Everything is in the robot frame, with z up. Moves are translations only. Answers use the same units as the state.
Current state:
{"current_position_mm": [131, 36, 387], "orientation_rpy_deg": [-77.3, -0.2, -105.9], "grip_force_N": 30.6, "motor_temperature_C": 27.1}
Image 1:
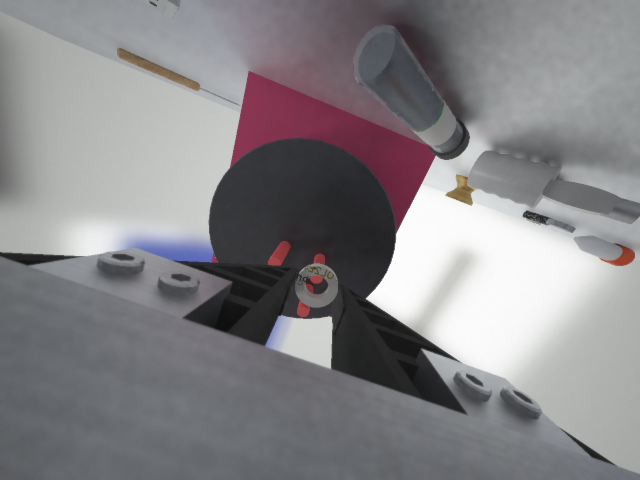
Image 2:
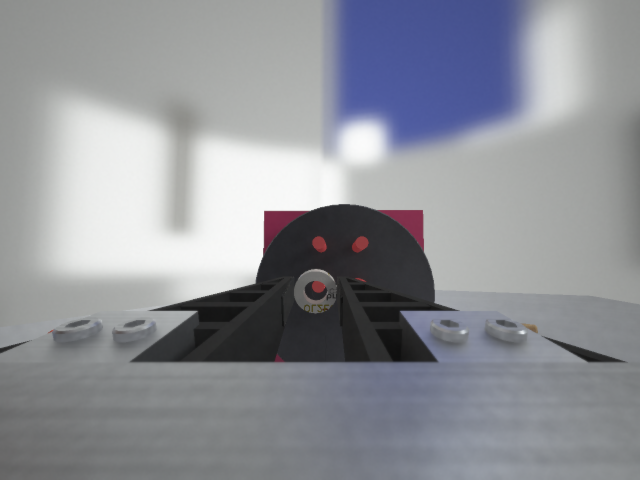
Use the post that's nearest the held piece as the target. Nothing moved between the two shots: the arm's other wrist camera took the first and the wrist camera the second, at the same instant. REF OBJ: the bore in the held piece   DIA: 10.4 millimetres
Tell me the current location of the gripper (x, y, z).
[131, 36, 387]
